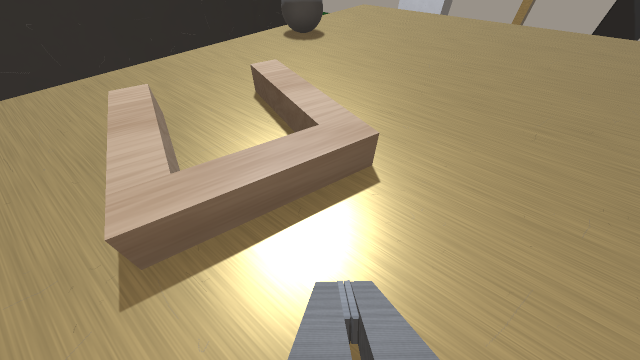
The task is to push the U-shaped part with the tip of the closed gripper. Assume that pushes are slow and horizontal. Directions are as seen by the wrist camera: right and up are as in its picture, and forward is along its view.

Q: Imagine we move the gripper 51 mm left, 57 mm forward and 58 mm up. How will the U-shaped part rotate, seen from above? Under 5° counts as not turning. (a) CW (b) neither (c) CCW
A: b

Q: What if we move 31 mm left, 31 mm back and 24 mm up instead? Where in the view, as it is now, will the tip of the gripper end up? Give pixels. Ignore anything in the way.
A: (226, 252)

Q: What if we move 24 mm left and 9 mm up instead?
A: (278, 267)

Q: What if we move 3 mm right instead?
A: (350, 290)

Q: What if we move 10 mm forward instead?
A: (340, 279)

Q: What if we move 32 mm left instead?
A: (258, 290)
